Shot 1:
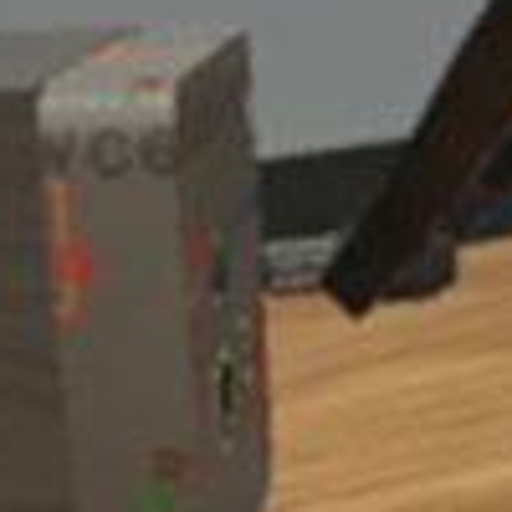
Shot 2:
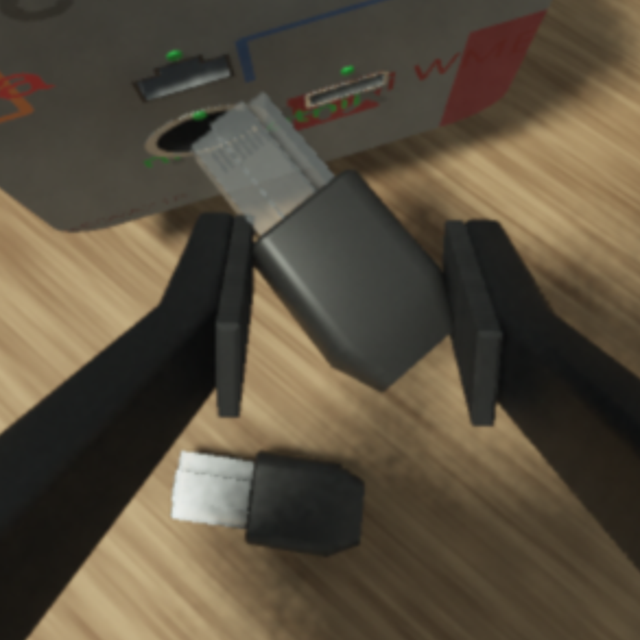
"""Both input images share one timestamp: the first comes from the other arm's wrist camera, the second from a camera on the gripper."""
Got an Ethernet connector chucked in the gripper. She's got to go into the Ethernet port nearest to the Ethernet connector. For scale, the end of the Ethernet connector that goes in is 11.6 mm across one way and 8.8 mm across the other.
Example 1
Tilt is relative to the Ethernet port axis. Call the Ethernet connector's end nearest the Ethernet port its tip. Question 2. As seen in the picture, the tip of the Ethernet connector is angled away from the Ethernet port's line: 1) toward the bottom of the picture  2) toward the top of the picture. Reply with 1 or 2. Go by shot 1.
1
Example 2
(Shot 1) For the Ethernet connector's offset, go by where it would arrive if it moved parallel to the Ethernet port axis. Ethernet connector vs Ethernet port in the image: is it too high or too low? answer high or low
high
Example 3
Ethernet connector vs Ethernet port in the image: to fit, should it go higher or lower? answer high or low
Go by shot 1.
low
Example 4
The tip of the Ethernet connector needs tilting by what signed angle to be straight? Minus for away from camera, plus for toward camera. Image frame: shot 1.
-21°
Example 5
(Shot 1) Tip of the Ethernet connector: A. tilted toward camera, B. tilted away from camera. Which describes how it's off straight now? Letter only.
A
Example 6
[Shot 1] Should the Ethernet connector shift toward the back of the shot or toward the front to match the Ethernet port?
Toward the front
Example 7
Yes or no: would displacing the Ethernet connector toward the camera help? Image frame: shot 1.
Yes
